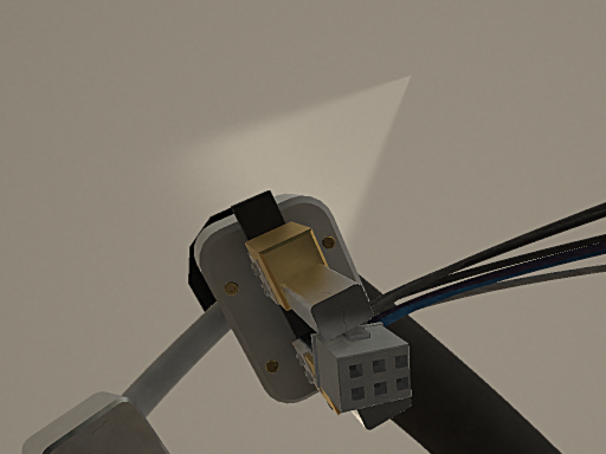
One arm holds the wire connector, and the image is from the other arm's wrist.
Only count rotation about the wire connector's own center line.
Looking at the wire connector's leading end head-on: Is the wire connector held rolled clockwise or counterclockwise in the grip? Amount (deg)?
clockwise, 19°
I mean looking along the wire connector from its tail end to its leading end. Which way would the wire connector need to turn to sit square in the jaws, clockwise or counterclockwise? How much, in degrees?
clockwise, 19°
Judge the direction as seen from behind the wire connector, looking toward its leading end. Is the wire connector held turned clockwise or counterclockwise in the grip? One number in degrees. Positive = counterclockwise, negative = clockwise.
19
